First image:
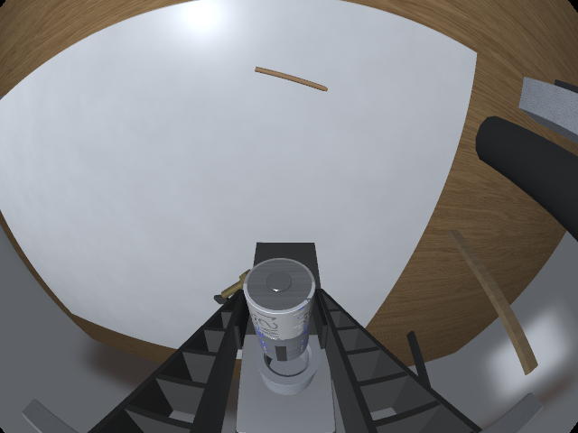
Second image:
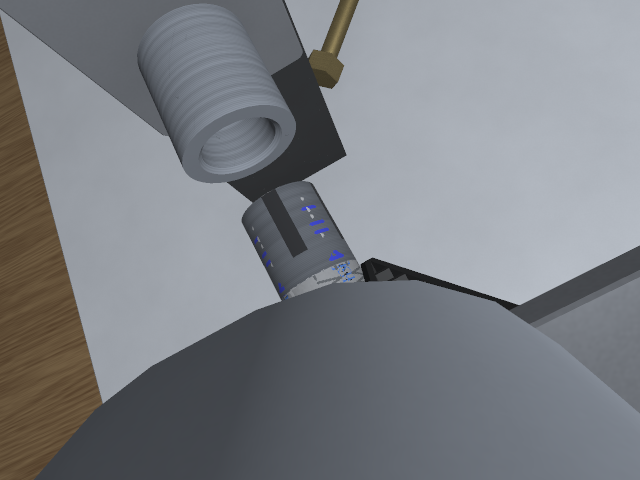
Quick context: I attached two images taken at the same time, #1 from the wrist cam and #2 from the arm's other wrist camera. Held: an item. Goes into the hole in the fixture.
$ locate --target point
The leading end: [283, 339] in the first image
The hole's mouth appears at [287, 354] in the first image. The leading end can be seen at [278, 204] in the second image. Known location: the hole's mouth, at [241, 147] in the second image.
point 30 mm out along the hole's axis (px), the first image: [288, 336]
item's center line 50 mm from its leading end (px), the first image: [279, 282]
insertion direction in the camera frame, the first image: [0.00, 0.81, 0.58]
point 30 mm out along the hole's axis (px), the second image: [278, 223]
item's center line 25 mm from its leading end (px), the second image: [314, 271]
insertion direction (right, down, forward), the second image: [-0.44, -0.85, 0.28]
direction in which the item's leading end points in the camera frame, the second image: [-0.47, -0.84, 0.26]
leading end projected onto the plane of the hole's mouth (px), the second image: [248, 145]
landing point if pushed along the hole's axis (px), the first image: [284, 353]

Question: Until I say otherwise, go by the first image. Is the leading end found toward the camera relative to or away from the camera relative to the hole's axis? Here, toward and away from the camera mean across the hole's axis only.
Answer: away
